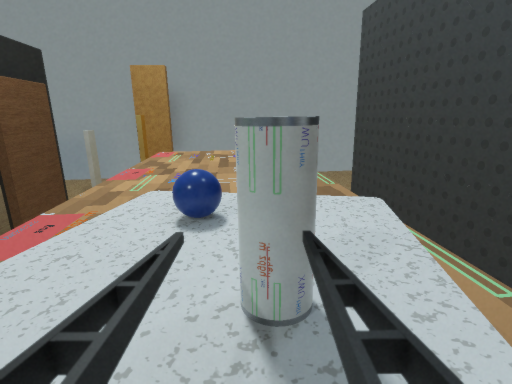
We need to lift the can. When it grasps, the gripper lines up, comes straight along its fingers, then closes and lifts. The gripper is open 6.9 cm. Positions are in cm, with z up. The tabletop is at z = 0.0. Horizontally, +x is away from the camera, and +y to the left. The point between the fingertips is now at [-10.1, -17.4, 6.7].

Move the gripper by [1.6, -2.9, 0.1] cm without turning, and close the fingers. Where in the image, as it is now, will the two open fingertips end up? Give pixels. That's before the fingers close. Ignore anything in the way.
[235, 224] and [344, 223]

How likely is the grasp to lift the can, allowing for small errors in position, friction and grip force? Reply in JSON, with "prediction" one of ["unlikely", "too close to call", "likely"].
{"prediction": "unlikely"}

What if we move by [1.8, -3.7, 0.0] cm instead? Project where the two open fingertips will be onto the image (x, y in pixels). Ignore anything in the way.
[248, 225] and [356, 224]

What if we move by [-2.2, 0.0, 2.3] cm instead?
[169, 211] and [310, 209]

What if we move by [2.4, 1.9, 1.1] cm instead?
[162, 207] and [268, 206]
